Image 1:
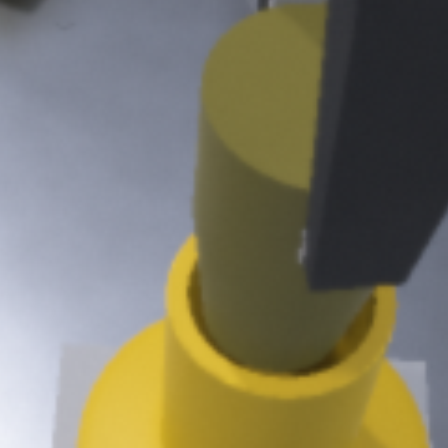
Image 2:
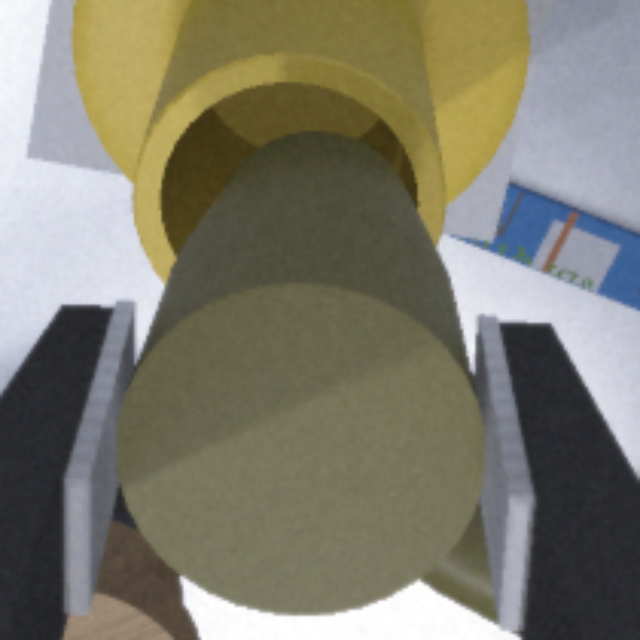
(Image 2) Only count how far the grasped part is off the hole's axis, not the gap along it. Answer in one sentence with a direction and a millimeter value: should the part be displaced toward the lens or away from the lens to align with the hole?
It should be displaced 1.6 mm toward the lens.

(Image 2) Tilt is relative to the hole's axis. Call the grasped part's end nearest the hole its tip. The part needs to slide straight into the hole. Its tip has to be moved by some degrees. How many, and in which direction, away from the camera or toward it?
2.4 degrees, toward the camera.

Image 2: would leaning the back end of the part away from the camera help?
yes

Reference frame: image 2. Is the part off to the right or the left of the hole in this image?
The right

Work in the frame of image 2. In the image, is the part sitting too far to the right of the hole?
Yes

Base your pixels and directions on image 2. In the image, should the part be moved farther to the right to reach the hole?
No
